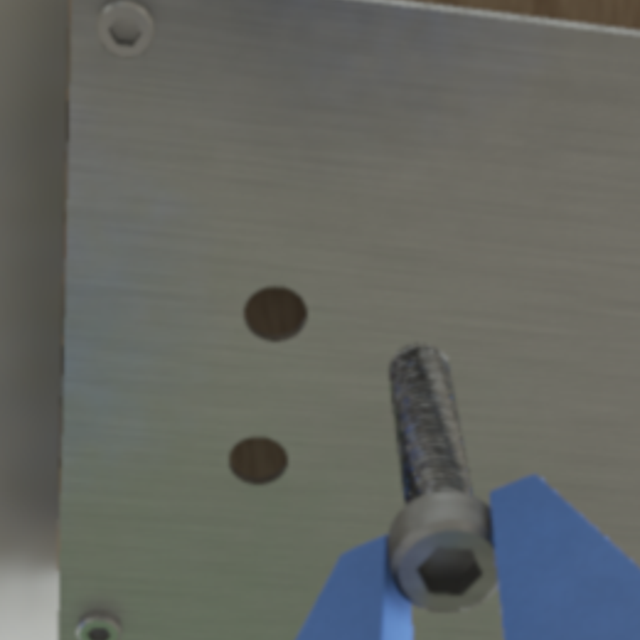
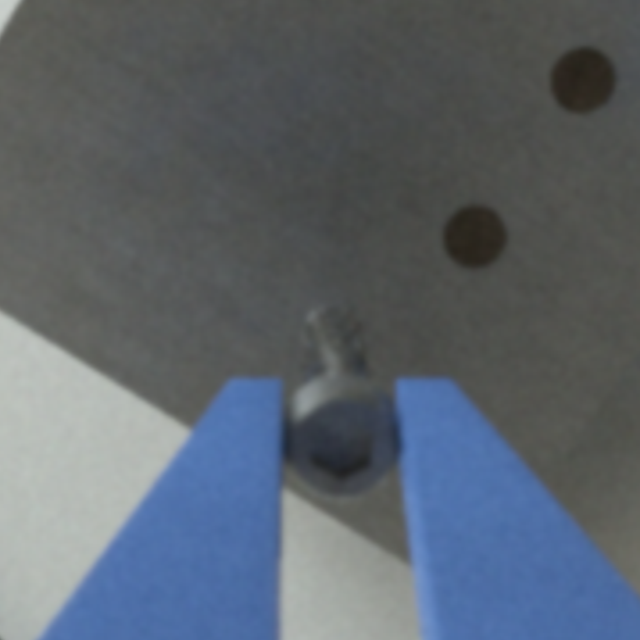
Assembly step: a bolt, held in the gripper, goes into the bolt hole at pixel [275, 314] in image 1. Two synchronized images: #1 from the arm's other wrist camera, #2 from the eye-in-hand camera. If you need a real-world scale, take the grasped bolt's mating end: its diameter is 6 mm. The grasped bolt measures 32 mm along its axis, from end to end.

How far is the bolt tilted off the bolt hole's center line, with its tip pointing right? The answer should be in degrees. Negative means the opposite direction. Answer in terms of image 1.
1

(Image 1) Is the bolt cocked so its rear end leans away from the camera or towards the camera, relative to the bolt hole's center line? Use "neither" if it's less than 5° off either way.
neither

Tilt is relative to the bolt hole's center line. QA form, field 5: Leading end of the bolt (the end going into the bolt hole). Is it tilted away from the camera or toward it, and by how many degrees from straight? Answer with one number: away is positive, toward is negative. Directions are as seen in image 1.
3°

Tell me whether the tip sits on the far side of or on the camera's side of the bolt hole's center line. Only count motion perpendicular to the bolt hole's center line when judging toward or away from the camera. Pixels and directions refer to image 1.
Camera's side

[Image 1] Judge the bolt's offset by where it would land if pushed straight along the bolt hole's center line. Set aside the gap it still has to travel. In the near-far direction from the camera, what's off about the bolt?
It's too near the camera.
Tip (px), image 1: [418, 368]
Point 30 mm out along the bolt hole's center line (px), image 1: [280, 466]
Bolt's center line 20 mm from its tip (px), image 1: [436, 484]
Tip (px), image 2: [332, 335]
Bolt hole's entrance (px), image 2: [474, 237]
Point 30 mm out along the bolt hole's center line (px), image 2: [511, 287]
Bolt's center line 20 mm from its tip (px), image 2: [338, 399]
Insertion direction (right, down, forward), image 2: [-0.01, -0.27, 0.96]
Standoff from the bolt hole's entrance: 30.7 mm
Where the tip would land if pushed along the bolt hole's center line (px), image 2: [324, 276]
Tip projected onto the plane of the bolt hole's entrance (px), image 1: [393, 221]
